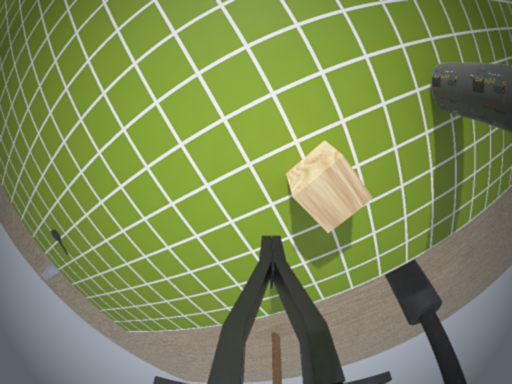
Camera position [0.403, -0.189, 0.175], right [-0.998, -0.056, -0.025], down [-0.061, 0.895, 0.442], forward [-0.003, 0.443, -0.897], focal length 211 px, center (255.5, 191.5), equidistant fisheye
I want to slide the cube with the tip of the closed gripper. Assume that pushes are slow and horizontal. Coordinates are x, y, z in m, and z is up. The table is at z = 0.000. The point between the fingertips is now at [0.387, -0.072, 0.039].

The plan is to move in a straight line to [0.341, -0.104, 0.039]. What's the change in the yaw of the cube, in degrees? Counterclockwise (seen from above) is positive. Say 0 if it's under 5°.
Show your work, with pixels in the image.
The push goes from [270, 245] to [331, 216].
In the image, it goes mostly right.
The center of mass is at [327, 184]. Projected to the push's height, it's at [333, 193].
The push's line passes below the center of mass.
Pushing right, below the center of mass, turns it counterclockwise.
Answer: 31
